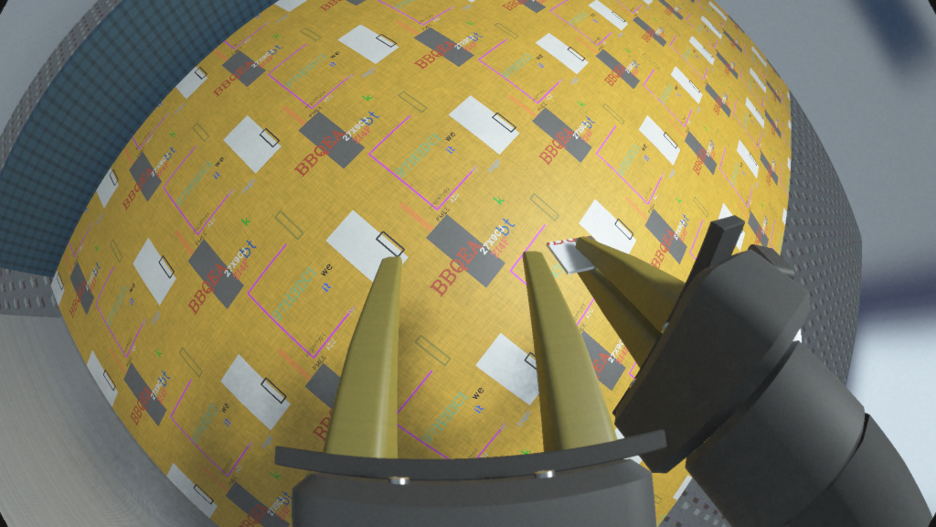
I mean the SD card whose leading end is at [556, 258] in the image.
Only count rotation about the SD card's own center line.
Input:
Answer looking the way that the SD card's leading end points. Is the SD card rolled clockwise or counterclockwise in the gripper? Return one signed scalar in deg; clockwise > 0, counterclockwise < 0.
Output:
-8
